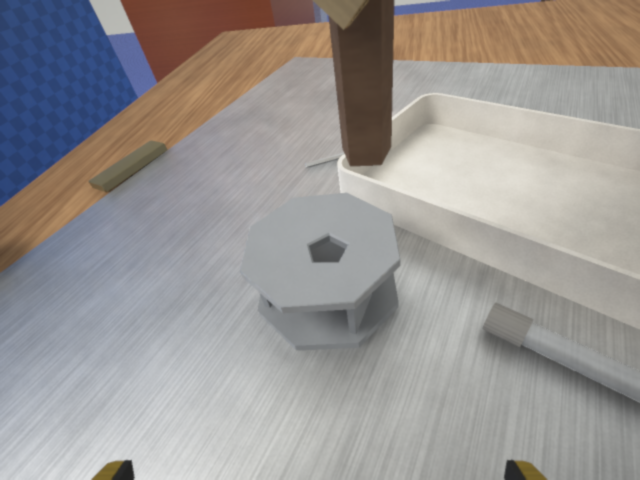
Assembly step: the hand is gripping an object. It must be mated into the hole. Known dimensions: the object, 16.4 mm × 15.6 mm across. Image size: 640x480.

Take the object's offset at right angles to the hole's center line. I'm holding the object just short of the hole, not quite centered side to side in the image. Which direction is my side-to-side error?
Rightward.

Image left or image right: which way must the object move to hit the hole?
Image left

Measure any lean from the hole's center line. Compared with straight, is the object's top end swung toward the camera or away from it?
The top end is swung toward the camera.

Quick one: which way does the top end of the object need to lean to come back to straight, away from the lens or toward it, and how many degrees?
Away from the lens, 4.4°

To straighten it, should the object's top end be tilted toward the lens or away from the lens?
Away from the lens, 4.4 degrees.
